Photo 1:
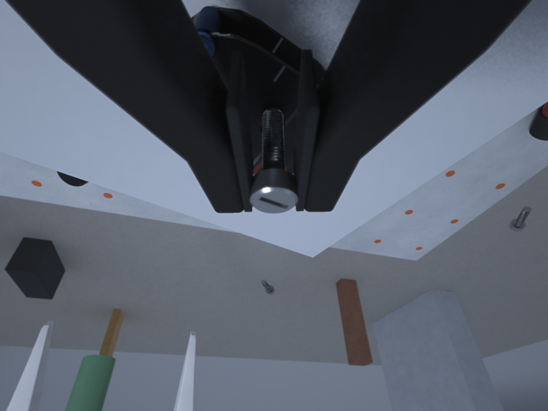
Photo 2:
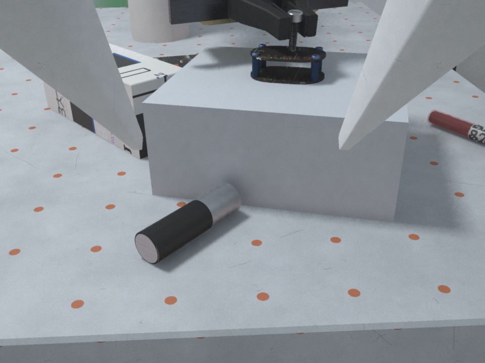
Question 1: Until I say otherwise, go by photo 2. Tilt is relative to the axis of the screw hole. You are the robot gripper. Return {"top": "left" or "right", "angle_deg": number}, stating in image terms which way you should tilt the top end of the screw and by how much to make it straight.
{"top": "left", "angle_deg": 3.1}
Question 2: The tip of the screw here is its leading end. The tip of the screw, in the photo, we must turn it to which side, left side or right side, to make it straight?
right
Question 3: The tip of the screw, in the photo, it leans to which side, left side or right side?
left
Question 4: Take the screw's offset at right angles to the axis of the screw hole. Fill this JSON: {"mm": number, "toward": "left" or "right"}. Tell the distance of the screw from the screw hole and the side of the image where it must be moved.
{"mm": 1.5, "toward": "right"}
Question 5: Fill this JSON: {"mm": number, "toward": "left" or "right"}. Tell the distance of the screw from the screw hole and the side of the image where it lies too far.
{"mm": 1.5, "toward": "left"}
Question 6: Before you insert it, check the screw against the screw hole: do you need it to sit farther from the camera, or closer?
Closer
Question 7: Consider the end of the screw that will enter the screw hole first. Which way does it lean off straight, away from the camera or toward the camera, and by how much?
Away from the camera, 7.7°
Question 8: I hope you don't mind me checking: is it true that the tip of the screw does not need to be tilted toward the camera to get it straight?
No
